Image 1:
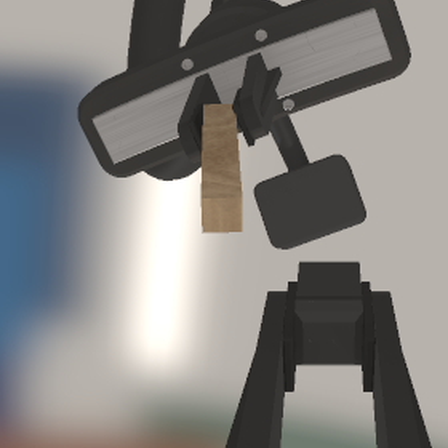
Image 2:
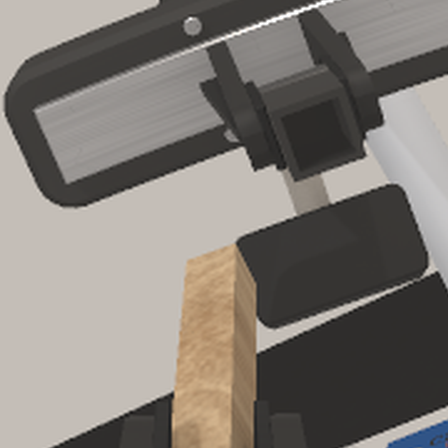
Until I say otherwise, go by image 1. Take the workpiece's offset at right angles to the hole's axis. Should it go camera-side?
No.
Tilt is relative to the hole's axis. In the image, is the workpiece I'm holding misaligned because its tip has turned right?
Yes
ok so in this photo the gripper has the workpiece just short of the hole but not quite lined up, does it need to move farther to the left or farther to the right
farther to the right
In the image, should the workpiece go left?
No
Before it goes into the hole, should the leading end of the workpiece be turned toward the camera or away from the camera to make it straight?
toward
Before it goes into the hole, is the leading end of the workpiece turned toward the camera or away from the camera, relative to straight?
away
